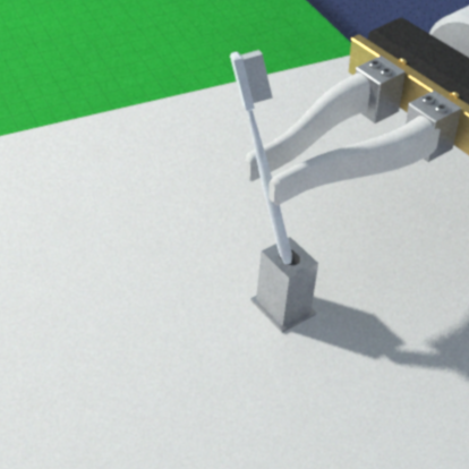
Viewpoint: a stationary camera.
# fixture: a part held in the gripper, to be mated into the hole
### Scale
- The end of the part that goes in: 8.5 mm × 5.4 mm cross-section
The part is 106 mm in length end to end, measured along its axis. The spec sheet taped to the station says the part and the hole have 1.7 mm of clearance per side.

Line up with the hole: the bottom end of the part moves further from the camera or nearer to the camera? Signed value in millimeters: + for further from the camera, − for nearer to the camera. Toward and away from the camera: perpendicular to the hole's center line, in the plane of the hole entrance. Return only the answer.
9.3
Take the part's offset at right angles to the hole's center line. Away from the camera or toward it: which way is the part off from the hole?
toward
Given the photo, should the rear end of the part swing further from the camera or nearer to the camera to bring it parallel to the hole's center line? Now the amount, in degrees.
18° nearer
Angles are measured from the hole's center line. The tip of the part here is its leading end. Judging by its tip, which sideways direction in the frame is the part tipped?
Right
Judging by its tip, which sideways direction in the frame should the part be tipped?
Left
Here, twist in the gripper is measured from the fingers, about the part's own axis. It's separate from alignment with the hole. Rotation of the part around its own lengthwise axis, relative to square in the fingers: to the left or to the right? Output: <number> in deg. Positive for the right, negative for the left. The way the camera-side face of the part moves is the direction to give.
-27
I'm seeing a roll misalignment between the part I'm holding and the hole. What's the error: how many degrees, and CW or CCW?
27° CW
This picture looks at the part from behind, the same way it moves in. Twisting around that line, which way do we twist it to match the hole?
Counterclockwise.
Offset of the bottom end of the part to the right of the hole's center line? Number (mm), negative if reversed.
-0.7
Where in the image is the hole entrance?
[289, 256]
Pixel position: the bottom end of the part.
[287, 261]
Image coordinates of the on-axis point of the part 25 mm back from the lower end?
[275, 215]
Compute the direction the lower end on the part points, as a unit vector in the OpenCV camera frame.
[0.28, 0.92, 0.28]
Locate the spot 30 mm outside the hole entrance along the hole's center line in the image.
[295, 212]
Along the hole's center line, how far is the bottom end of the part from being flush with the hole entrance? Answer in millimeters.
6.1 mm
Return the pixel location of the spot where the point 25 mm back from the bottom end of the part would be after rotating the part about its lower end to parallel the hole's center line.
[292, 224]
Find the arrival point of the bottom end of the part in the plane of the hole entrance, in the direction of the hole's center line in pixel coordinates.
[286, 270]
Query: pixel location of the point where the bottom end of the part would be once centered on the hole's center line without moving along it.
[290, 248]
